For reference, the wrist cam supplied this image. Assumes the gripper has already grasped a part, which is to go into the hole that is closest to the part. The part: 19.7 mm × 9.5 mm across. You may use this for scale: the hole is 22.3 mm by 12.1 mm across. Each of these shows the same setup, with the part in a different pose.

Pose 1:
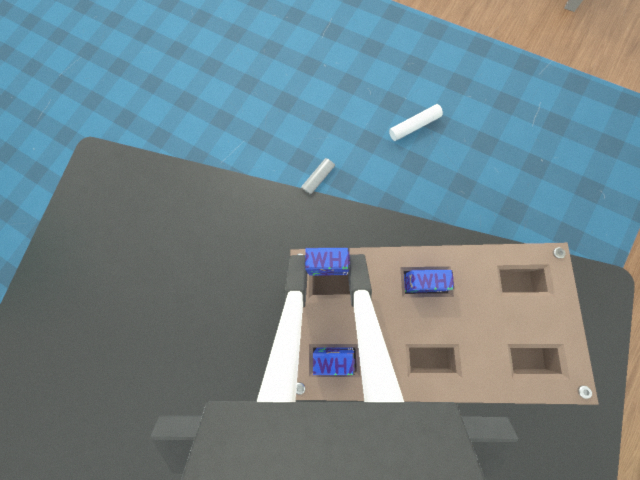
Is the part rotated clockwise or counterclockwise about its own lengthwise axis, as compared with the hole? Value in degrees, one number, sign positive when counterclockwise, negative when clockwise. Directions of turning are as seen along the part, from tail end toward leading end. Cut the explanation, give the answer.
0

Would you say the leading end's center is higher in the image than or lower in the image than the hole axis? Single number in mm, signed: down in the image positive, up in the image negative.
-8.4

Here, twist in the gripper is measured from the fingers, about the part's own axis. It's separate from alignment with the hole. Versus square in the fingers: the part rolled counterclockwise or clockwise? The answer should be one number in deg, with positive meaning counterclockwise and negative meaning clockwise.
0
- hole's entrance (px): (332, 283)
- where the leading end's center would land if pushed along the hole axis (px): (328, 267)

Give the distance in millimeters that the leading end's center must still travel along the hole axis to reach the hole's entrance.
Hard to tell from nearly end-on: probably 0 to 12 mm. A look from the side would help.

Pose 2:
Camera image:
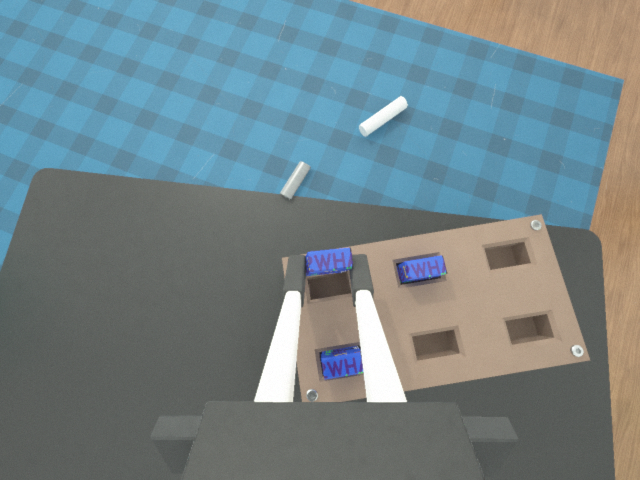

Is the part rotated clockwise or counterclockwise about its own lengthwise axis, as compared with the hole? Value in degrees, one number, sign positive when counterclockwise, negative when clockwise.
-2

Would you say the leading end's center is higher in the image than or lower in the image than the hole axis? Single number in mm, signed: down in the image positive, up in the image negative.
-10.1

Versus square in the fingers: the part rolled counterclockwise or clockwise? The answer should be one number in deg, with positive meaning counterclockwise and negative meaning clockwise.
6
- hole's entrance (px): (329, 285)
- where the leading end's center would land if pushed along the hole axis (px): (323, 266)

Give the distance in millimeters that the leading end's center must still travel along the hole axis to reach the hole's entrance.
Hard to tell from nearly end-on: probably 0 to 12 mm. A look from the side would help.

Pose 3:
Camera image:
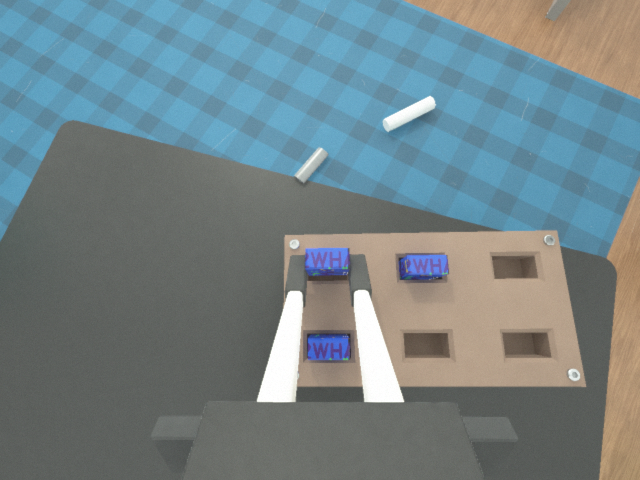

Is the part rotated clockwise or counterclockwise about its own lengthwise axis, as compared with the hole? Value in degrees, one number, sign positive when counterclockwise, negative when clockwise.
0

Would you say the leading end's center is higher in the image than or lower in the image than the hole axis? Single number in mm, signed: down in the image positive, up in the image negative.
-1.2

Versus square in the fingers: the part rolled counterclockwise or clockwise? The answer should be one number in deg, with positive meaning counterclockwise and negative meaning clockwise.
0
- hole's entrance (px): (327, 269)
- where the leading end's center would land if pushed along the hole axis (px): (327, 266)

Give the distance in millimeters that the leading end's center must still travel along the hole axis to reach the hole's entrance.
Hard to tell from nearly end-on: probably 0 to 8 mm. A look from the side would help.

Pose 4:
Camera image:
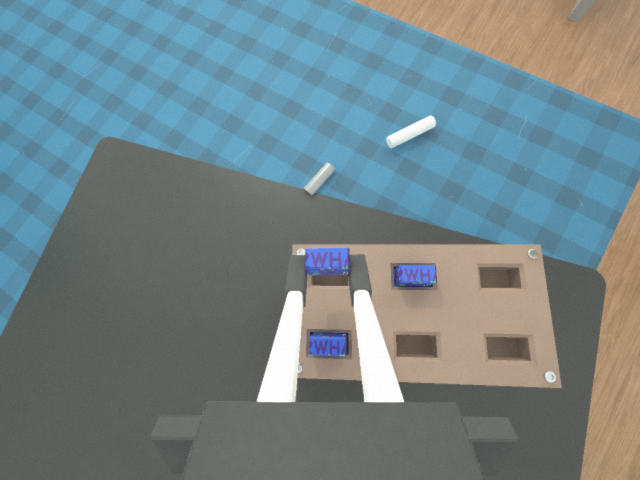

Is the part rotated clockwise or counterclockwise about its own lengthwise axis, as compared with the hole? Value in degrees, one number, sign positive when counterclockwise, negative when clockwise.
2

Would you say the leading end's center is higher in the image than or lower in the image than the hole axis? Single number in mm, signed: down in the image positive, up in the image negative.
-2.2

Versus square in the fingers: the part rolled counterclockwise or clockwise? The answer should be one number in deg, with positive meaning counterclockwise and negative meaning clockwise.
0
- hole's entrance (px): (329, 275)
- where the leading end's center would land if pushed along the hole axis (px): (329, 271)

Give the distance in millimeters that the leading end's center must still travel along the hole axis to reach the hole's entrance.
Hard to tell from nearly end-on: probably 11 to 31 mm. A look from the side would help.

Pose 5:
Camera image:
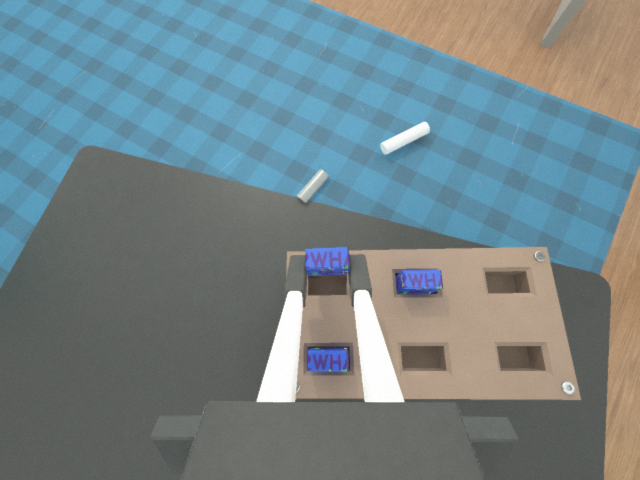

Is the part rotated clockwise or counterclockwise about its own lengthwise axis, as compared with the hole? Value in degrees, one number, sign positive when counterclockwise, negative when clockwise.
2

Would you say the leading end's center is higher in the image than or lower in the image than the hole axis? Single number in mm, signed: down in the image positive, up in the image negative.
-7.6

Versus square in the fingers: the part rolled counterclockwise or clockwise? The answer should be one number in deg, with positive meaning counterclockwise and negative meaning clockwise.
2
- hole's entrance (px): (327, 284)
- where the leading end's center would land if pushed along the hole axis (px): (328, 270)

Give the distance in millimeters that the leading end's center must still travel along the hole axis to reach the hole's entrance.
Hard to tell from nearly end-on: probably 0 to 18 mm. A look from the side would help.

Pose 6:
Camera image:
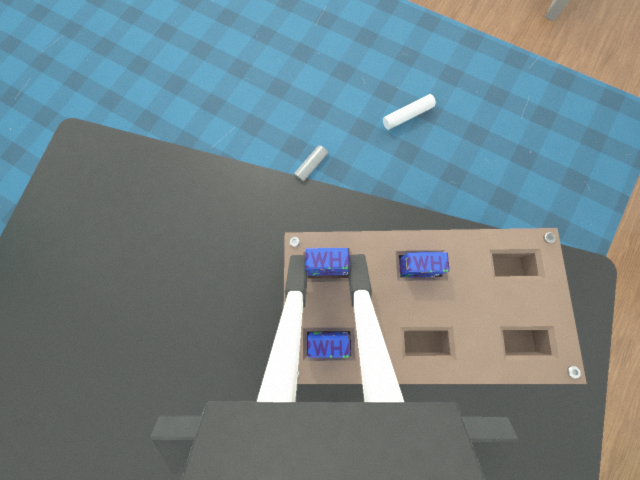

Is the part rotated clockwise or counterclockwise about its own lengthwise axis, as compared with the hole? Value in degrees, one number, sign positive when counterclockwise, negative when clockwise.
0

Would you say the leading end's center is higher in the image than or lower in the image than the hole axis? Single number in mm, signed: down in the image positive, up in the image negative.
0.0

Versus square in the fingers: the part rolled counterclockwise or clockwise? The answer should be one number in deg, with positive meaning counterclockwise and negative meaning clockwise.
0
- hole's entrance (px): (327, 266)
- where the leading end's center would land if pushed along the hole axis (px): (327, 266)

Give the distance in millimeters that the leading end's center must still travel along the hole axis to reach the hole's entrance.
Hard to tell from nearly end-on: probably 0 to 7 mm. A look from the side would help.
